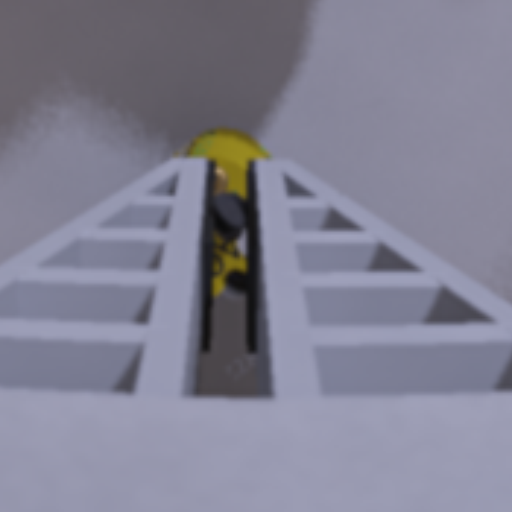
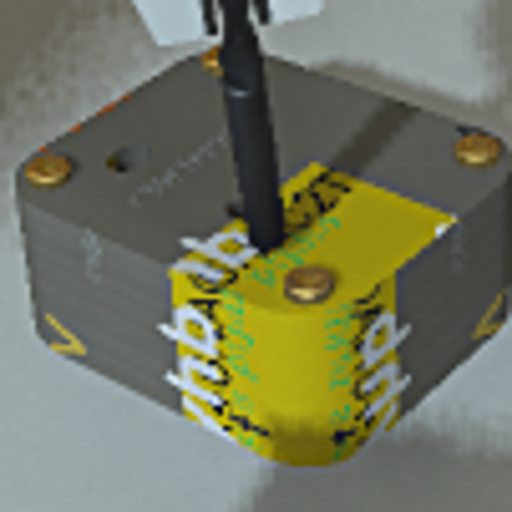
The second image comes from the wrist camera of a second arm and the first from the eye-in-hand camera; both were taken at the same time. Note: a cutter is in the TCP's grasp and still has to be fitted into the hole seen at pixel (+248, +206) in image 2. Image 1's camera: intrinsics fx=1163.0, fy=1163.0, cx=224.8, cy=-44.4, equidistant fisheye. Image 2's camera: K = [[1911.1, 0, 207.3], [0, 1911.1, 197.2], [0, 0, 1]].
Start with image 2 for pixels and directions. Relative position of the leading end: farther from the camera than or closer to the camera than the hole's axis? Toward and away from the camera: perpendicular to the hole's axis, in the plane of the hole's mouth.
closer
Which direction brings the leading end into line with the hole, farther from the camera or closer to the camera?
farther
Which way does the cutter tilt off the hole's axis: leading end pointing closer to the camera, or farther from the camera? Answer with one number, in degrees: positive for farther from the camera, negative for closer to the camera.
+20
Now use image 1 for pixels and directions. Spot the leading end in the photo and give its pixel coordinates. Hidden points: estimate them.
[229, 229]
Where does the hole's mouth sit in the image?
[236, 284]
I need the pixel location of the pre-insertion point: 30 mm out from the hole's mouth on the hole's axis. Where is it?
[215, 356]
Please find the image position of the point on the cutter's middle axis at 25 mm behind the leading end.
[229, 223]
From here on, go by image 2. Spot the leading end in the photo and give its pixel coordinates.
[267, 238]
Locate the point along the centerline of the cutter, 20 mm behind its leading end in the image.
[250, 124]
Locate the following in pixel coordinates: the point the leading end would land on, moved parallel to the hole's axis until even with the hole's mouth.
[268, 256]
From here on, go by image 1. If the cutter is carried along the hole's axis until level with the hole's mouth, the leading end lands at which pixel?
[231, 224]
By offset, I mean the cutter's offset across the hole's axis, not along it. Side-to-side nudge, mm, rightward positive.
3.6 mm
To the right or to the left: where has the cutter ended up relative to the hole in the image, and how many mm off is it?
To the left, 3.6 mm
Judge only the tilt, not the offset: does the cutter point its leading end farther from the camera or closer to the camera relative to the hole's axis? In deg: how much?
20° farther
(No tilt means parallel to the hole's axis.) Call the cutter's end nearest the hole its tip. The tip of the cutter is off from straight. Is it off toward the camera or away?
away
